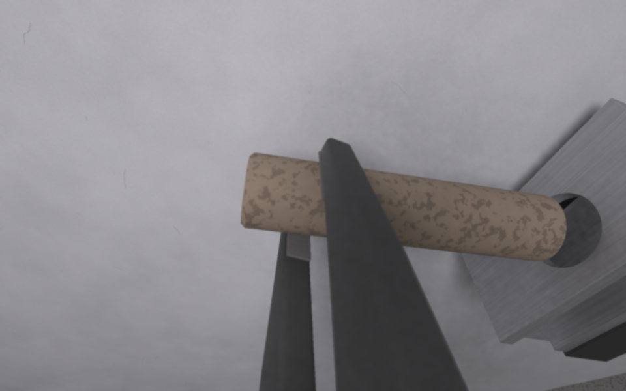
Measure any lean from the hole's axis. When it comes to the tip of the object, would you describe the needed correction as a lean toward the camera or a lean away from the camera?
Away
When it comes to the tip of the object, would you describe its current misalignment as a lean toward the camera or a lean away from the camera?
Toward
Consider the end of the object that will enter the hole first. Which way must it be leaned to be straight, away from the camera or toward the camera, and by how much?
Away from the camera, 5°
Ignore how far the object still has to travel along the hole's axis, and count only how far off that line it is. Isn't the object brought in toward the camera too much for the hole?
No
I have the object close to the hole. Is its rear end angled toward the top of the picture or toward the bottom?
Bottom
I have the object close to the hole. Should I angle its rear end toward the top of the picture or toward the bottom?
Top
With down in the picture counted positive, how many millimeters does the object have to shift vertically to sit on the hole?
-1.5 mm
